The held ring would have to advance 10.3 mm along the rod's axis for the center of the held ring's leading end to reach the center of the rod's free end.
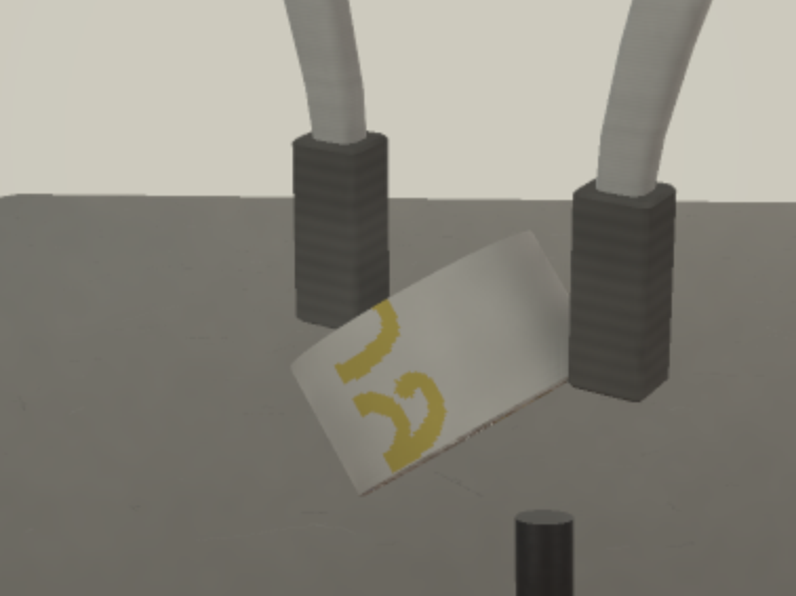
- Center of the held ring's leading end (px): [483, 428]
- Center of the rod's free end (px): [544, 517]
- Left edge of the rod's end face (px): [514, 516]
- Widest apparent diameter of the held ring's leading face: 280 px
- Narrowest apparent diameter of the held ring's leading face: 3 px
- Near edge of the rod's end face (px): [544, 524]
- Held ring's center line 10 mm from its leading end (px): [439, 350]
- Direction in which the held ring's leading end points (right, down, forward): [0.49, 0.86, -0.18]
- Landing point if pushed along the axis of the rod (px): [484, 519]
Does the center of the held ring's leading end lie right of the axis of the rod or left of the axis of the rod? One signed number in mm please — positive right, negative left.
-6.7
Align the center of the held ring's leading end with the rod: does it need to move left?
No
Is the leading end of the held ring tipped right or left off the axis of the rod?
Right
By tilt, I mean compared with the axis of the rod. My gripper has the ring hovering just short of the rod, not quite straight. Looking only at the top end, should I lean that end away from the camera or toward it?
Toward the camera.
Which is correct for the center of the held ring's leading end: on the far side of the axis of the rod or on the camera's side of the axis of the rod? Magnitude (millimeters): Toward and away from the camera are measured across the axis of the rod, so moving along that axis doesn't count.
1.1 mm to the camera's side
